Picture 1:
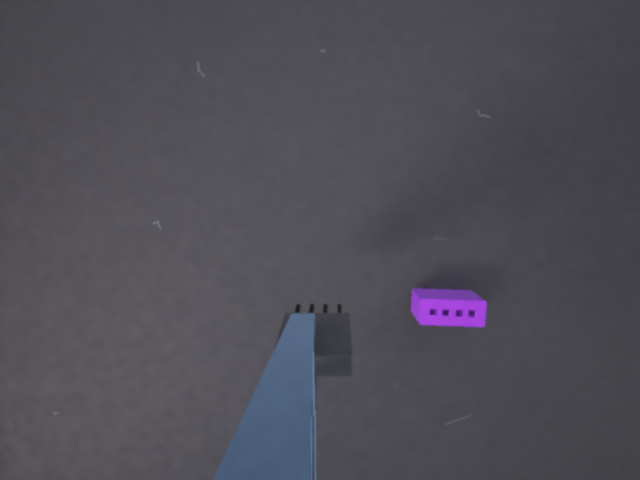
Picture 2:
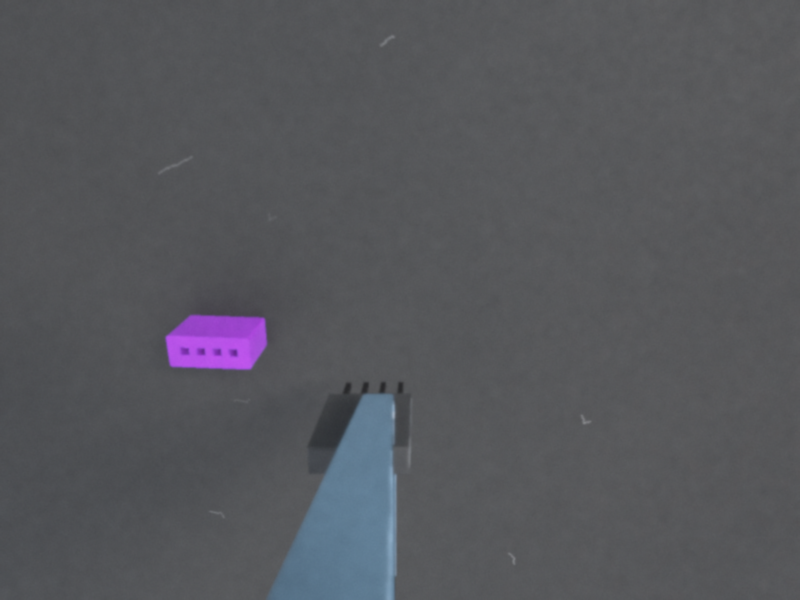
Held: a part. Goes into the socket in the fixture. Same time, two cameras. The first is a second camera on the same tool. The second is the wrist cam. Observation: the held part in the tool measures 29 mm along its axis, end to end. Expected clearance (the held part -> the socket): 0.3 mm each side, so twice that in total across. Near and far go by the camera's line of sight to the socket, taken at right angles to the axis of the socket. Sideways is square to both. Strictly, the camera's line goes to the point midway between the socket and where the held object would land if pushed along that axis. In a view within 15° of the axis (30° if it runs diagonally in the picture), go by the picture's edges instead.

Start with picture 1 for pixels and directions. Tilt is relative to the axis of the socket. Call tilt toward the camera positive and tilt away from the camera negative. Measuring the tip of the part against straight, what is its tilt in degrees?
+6°
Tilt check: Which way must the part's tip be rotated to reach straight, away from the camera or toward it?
The tip must be rotated 6° away from the camera.
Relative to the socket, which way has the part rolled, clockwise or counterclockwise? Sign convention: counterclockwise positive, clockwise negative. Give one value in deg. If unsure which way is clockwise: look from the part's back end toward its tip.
+3
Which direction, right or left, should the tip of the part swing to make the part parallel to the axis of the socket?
left
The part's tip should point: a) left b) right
a
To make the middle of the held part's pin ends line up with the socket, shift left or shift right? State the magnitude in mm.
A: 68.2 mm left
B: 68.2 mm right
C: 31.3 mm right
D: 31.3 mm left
C
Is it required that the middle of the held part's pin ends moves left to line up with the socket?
no
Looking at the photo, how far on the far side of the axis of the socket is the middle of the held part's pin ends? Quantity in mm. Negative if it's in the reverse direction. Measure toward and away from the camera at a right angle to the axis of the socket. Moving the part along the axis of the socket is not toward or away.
-18.4
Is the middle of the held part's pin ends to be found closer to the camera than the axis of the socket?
yes
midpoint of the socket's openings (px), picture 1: (452, 312)
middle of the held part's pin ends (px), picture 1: (318, 305)
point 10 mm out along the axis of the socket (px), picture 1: (464, 325)
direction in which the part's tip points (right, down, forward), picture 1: [0.04, -0.23, 0.97]
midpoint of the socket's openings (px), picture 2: (208, 352)
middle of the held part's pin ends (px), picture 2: (374, 384)
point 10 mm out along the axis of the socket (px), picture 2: (188, 375)
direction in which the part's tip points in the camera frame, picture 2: [0.04, -0.23, 0.97]
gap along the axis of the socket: 6.5 mm
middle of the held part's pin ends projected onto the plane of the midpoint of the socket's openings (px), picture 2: (377, 369)
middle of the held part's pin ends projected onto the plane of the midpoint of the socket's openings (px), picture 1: (319, 299)
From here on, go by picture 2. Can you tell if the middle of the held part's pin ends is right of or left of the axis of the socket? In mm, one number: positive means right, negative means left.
+33.3
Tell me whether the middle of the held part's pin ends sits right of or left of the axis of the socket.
right
